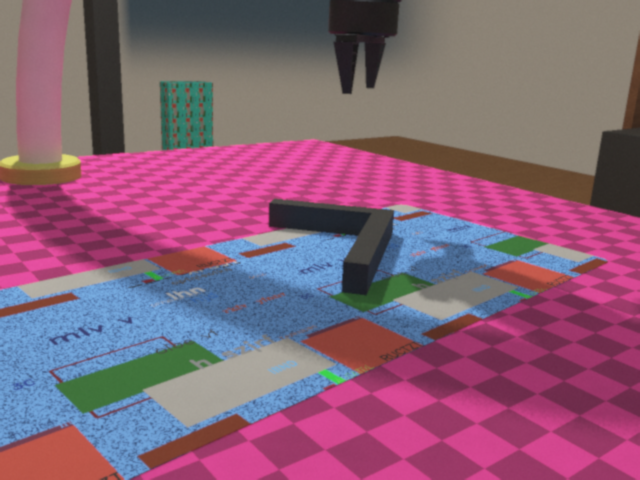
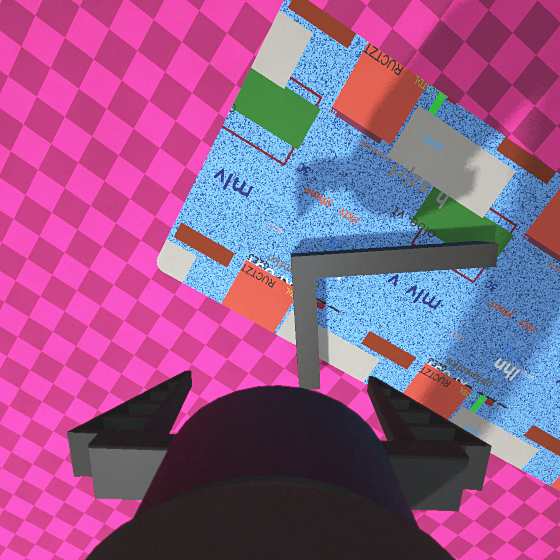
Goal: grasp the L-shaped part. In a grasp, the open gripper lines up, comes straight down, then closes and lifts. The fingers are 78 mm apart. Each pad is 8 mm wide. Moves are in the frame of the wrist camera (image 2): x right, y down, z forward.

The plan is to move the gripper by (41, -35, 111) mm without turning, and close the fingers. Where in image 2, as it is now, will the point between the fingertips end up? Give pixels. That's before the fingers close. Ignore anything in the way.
(328, 291)

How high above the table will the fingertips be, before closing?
12 mm

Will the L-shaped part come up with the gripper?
Yes.

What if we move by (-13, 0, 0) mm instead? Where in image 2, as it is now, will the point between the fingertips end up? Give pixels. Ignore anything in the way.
(250, 381)

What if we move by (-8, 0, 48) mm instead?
(266, 353)

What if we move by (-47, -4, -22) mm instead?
(151, 391)

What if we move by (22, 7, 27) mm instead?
(321, 376)
